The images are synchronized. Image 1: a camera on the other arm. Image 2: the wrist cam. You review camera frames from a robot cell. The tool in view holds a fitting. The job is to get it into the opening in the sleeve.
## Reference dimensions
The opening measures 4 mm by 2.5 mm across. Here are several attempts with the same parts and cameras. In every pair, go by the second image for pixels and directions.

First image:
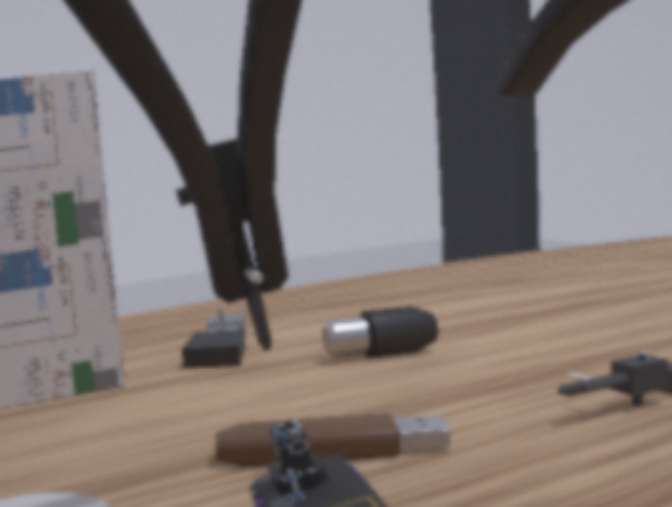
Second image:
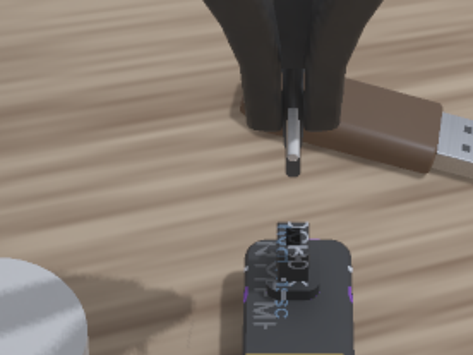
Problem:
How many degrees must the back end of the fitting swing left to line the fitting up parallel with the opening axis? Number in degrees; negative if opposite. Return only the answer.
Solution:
0

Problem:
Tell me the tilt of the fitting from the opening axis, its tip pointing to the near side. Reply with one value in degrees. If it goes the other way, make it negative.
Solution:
0

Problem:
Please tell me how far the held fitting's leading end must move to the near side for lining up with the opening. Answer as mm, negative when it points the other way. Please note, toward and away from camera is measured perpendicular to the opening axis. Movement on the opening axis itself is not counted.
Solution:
0.0

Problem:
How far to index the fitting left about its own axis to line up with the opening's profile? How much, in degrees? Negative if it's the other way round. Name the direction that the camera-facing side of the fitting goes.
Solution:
0

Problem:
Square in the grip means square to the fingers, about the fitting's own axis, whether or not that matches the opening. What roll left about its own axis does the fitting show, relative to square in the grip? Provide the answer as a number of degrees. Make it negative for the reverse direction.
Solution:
0
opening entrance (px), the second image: (293, 236)
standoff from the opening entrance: 14.8 mm

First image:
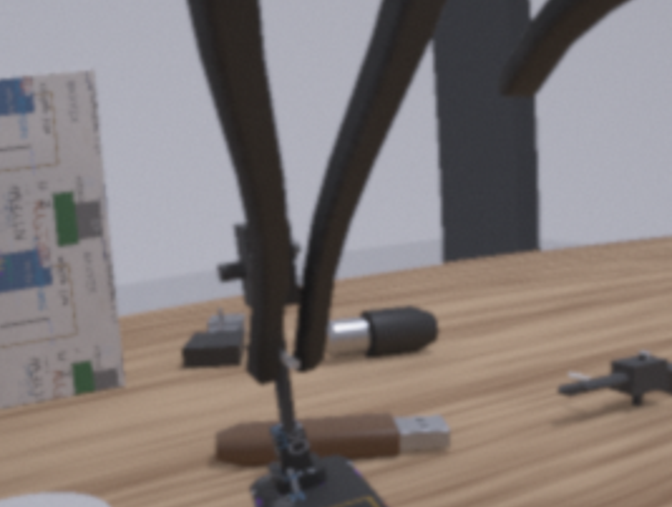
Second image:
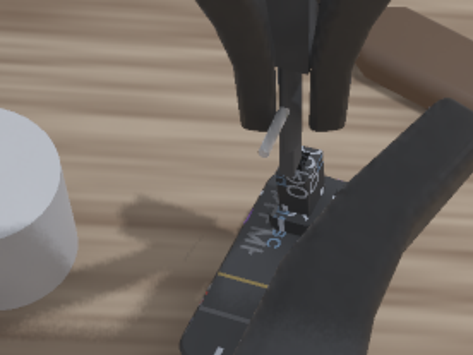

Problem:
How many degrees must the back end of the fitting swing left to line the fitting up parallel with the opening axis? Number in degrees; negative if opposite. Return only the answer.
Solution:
5

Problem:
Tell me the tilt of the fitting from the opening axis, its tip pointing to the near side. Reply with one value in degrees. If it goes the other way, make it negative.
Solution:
-4

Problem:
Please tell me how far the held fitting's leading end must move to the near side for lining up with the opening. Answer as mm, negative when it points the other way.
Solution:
-2.6

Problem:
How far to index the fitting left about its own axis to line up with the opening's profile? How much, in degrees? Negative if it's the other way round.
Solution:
3

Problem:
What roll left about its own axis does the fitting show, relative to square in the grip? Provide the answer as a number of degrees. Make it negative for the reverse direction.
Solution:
20
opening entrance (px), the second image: (298, 160)
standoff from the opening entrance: 0.2 mm
